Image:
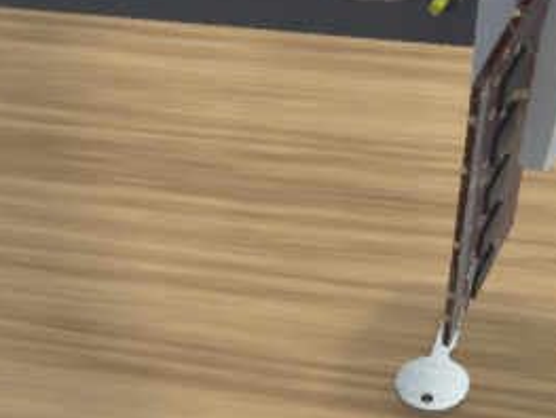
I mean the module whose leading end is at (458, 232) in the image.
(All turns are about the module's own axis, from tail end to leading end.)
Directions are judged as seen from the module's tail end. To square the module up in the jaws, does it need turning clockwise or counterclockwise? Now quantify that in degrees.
clockwise, 8°
